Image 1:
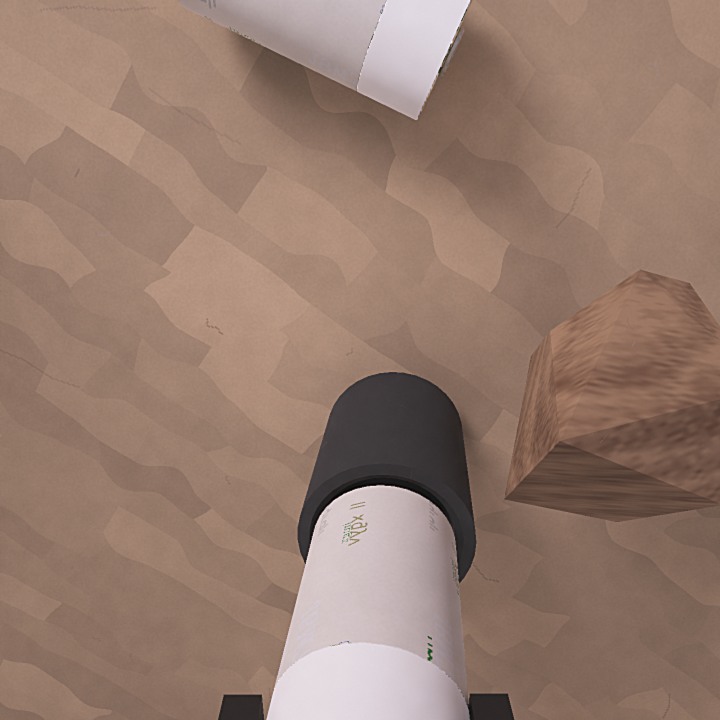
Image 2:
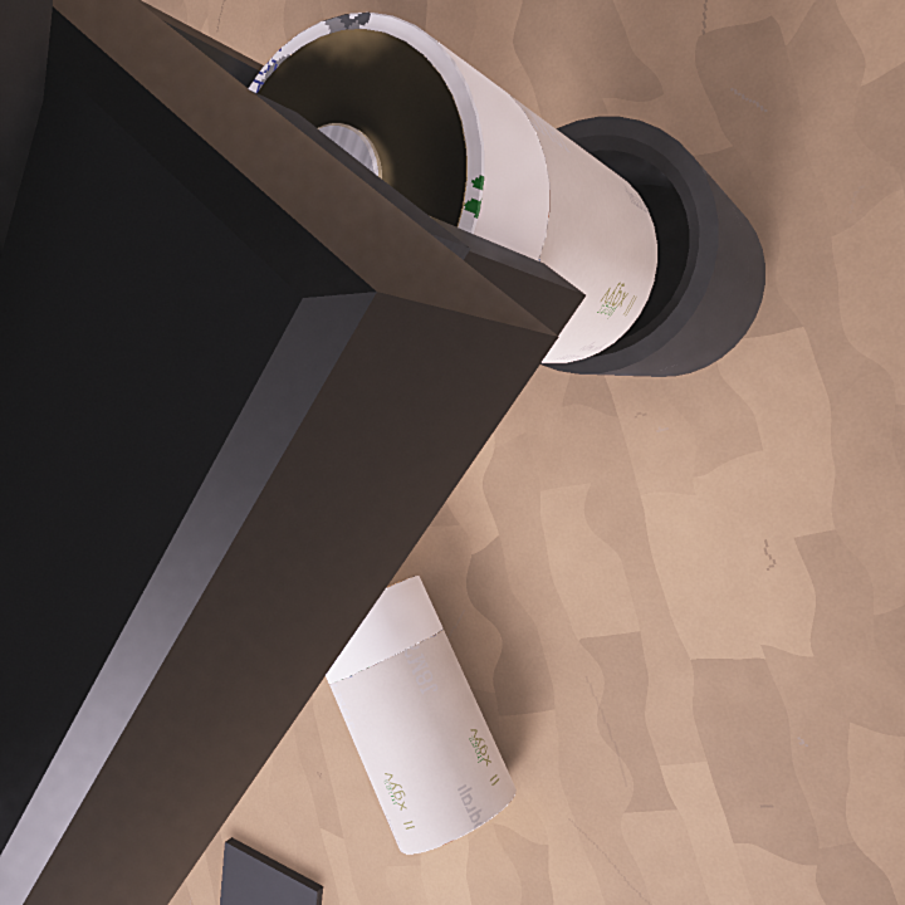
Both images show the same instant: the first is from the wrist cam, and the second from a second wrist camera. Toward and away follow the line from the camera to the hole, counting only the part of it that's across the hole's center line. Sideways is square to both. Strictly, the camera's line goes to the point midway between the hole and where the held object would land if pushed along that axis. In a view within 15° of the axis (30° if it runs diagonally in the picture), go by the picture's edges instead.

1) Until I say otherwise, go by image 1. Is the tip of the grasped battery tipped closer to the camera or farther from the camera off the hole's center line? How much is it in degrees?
0°
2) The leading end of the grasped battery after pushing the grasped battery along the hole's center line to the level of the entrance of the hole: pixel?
[385, 526]
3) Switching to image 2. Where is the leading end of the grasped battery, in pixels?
[559, 263]
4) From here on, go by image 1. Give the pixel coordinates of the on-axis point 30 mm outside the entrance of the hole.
[378, 636]
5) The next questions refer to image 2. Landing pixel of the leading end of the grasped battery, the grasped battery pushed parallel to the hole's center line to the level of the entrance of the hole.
[574, 269]
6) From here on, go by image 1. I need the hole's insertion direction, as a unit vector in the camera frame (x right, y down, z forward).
[0.09, -0.37, 0.92]
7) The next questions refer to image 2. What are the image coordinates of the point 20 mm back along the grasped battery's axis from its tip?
[508, 246]
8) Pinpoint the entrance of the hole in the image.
[588, 247]
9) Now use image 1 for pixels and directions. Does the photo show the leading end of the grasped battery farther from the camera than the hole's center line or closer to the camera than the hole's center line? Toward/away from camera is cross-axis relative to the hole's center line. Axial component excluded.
Closer
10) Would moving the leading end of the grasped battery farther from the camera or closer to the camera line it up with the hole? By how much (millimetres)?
4 mm farther
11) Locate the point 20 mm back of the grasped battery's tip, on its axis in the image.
[378, 609]
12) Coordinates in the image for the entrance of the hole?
[385, 541]
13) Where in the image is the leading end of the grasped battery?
[383, 545]
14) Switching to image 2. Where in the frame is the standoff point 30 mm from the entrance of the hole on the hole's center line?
[516, 215]
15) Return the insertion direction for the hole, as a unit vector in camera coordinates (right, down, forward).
[0.48, -0.07, 0.87]
